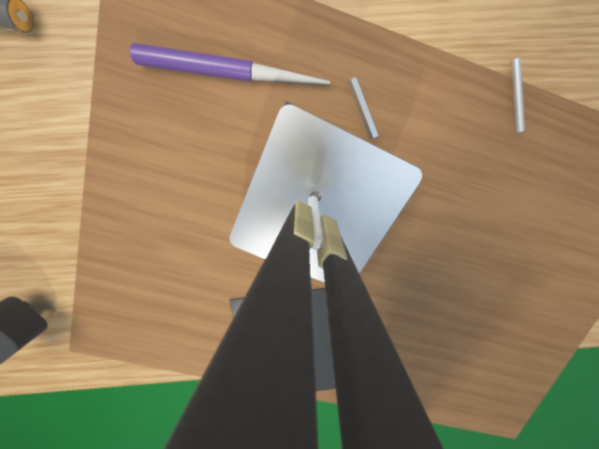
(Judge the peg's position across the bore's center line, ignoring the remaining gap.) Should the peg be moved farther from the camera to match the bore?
Yes
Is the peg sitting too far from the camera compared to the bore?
No
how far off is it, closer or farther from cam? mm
closer, 1.3 mm
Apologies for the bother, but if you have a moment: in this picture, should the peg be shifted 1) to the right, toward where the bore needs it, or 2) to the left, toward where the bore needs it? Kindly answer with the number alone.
1
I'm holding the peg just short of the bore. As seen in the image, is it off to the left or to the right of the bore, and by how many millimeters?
To the left, 1.9 mm
